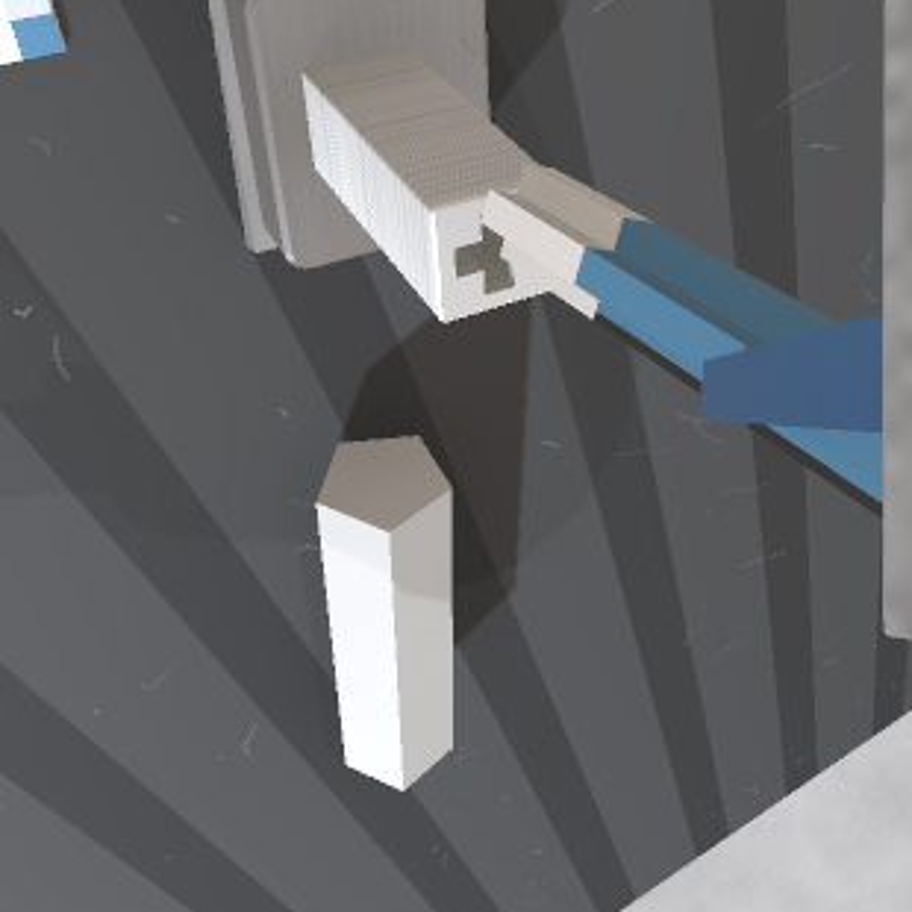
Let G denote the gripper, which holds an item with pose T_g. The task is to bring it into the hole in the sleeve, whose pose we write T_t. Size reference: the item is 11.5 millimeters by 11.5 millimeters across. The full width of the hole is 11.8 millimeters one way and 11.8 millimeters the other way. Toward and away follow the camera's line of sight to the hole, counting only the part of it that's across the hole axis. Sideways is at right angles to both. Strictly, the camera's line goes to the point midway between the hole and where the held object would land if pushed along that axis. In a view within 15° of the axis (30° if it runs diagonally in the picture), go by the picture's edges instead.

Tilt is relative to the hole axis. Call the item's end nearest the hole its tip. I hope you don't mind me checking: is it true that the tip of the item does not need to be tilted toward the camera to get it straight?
No
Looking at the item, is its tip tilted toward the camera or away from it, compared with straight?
away
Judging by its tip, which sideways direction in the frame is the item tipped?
Left
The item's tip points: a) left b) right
a
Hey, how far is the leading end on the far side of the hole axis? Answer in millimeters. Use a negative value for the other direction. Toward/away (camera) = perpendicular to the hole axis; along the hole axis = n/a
-5.0
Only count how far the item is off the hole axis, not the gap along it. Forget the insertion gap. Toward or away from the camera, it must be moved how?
Away from the camera
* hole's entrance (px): (498, 251)
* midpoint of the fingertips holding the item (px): (785, 393)
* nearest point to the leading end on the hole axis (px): (515, 269)
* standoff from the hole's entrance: 4.6 mm
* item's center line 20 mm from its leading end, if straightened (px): (612, 294)
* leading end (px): (526, 212)
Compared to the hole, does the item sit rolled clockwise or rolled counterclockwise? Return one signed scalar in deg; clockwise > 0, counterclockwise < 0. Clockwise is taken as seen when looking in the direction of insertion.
23.3
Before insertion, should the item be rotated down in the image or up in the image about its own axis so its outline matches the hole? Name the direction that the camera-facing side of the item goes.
down
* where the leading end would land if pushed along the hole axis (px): (509, 195)
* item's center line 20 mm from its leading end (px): (619, 268)
